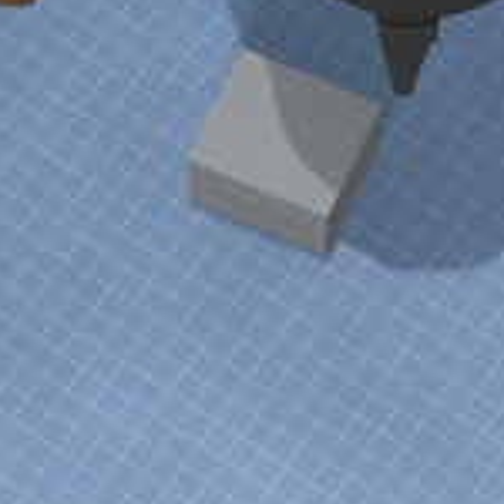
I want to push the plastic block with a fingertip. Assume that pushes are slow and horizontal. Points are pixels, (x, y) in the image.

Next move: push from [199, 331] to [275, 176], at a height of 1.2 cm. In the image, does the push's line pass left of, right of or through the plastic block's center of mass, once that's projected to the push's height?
Through it

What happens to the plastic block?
It slides along with almost no turn.
